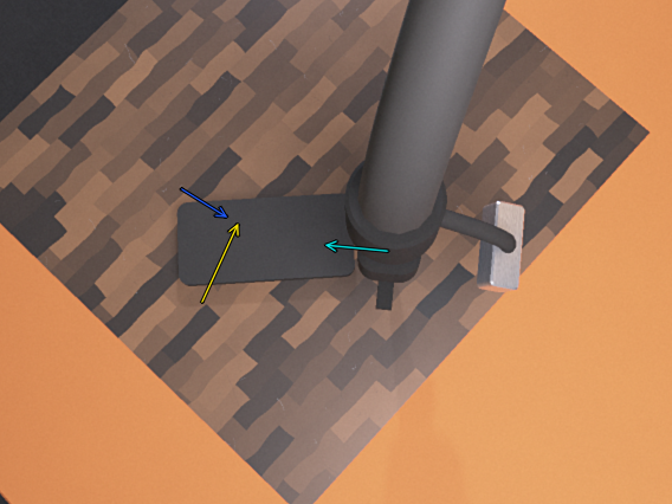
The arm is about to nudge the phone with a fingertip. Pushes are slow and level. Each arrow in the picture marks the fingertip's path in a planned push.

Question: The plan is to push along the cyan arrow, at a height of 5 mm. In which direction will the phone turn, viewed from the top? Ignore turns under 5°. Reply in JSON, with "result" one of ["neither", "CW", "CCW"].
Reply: {"result": "neither"}
